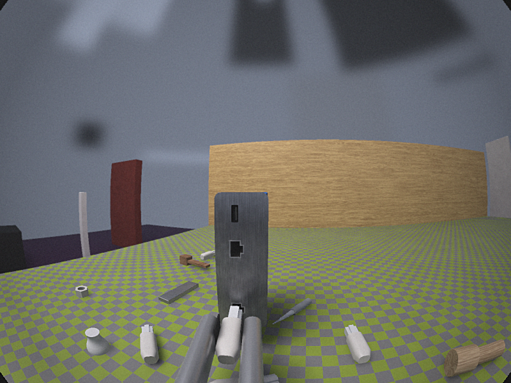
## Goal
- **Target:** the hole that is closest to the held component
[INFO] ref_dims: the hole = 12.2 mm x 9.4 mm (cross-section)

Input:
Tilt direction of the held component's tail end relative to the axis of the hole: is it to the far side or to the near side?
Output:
far side

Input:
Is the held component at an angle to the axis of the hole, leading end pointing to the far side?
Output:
no

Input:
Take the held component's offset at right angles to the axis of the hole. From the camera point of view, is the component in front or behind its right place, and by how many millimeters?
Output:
In front, 1.8 mm

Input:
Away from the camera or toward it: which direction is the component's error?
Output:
Toward the camera.

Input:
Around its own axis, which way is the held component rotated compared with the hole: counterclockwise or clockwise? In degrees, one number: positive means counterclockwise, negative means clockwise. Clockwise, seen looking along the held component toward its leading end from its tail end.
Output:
0
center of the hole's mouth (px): (236, 309)
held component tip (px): (235, 311)
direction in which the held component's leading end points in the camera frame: [0.02, -0.11, 0.99]
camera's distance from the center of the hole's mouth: 16.7 cm
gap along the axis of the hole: 5.4 mm
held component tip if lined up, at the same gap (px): (236, 313)
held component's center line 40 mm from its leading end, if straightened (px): (229, 344)
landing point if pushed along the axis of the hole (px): (235, 307)
